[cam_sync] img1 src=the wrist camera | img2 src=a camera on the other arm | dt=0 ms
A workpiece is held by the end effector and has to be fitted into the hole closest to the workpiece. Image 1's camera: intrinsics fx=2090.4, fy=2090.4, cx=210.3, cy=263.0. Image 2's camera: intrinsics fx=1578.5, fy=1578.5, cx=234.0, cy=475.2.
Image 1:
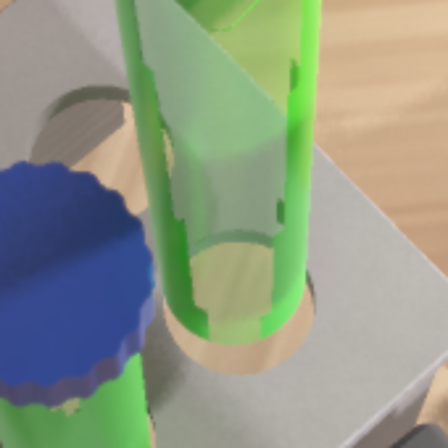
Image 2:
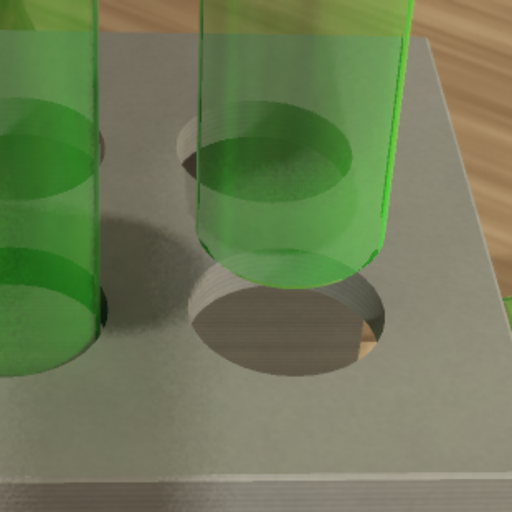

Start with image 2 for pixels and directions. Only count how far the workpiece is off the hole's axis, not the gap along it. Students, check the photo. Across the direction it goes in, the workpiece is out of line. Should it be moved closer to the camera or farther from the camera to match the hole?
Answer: Closer

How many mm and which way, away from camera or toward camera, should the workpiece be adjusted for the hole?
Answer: 0.9 mm toward the camera.
